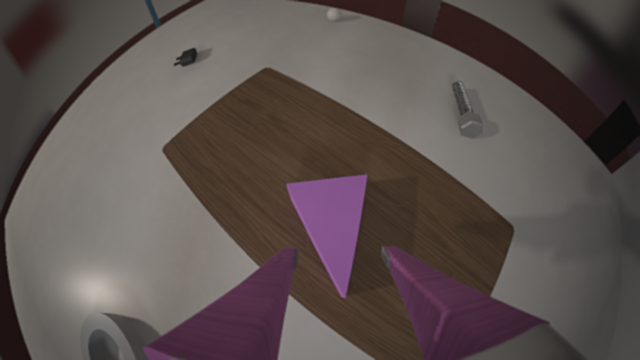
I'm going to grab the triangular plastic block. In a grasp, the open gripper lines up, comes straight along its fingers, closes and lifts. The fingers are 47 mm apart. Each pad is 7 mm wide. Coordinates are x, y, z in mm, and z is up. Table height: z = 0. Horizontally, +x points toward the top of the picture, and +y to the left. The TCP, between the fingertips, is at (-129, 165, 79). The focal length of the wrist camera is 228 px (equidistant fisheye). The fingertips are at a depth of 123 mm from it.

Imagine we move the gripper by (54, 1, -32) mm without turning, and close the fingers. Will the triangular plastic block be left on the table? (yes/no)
yes
